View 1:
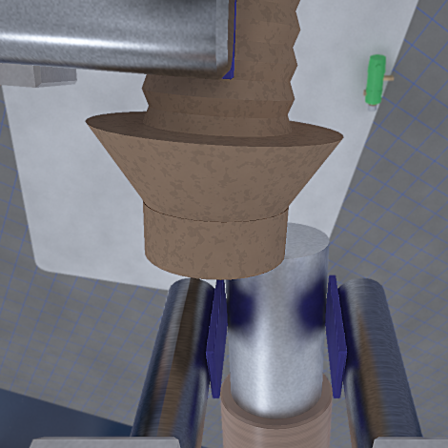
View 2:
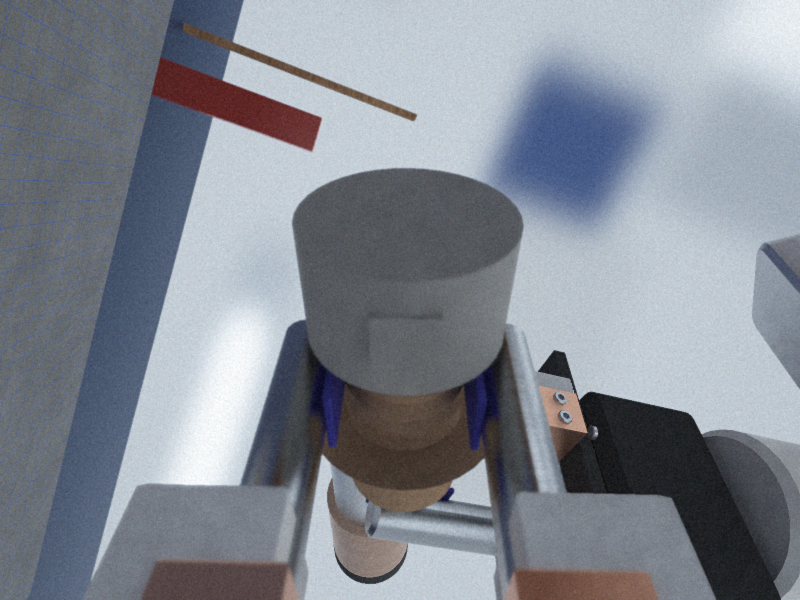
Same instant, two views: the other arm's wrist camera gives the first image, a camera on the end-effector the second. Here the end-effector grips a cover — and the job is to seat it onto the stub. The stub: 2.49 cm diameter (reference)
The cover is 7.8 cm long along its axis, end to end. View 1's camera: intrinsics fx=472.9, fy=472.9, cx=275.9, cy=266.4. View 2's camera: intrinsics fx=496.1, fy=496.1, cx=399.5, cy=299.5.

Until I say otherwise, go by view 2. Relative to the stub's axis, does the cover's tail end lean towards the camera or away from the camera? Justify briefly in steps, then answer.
If it were straight, the cover would be seen about 29° from end-on
It's seen about 34° from end-on
Its tail end leans 34 - 29 = 5° away from the camera, so its leading end points towards the camera
Answer: away
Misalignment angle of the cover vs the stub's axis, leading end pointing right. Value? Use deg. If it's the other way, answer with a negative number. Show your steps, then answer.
Leading end at (403, 462)
50 mm back along its center line: (405, 329)
If it were straight, that would be at (410, 341)
The difference has a component of 4.1 px left
At about 4.63 px/mm, that's 4.1 / 4.63 = 0.9 mm
Its tail end leans asin(0.9 / 50) = 1° that way, so its leading end points right
Answer: 1
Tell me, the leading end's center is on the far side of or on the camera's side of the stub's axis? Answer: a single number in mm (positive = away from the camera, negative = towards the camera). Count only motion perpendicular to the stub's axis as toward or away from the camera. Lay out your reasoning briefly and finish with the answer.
View 2: leading end at (403, 462), stub at (367, 424)
View 1: leading end at (215, 251), stub at (276, 238)
Let g be the gap along the axis, d the offset away from view 2's camera, and s the offset to the right in view 2
s ≈ 10.5 mm
In view 2 it looks -11.0 mm out along the axis: 0.55 g + 0.83 d - 0.05 s = -11.0
In view 1 it looks -2.7 mm out along the axis: 0.94 g + 0.01 d - 0.35 s = -2.7
Solving: g = 1.2 mm, d = -13.4 mm
Answer: -13.4
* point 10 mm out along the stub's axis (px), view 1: (276, 197)
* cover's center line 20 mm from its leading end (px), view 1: (218, 157)
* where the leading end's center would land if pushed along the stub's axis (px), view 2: (402, 464)
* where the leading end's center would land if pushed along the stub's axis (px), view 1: (216, 256)
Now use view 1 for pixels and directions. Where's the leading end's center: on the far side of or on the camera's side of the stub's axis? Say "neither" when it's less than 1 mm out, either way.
camera's side
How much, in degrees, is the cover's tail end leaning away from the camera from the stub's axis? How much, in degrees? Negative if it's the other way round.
1
